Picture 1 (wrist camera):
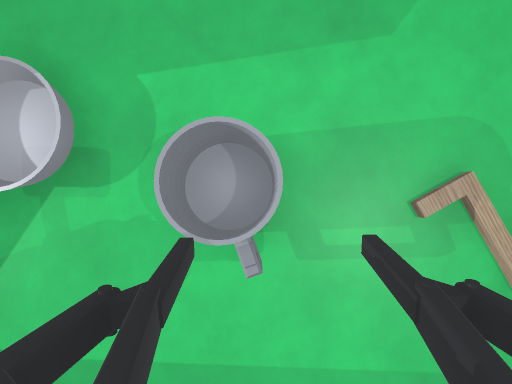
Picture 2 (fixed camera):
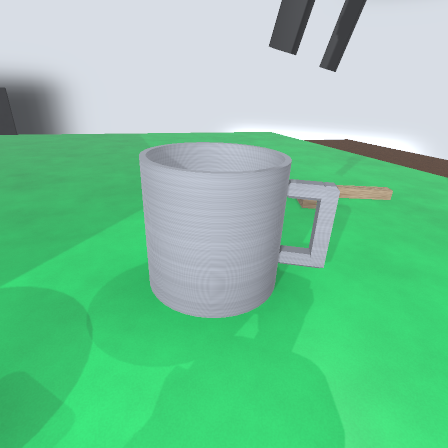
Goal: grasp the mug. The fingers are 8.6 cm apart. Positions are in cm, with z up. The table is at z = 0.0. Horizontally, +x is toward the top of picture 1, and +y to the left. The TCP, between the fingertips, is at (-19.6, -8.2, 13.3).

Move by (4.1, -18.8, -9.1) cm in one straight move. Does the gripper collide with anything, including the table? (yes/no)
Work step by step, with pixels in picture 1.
Path of the gripper's tip: (277, 245) to (509, 178)
Height above the table: 13.3 cm to 4.1 cm
Nothing is in the way.
Answer: no

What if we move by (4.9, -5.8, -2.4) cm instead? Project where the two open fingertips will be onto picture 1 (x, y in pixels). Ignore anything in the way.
(300, 157) and (445, 155)

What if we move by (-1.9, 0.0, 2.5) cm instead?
(183, 298) and (379, 295)

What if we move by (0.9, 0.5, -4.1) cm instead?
(199, 224) and (333, 222)

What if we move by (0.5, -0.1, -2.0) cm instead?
(202, 233) and (352, 231)

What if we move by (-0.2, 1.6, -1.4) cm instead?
(170, 247) and (325, 245)

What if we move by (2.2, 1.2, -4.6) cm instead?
(188, 204) and (320, 201)

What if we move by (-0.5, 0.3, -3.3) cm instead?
(199, 248) and (340, 246)

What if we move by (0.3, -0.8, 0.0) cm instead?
(209, 241) and (377, 239)
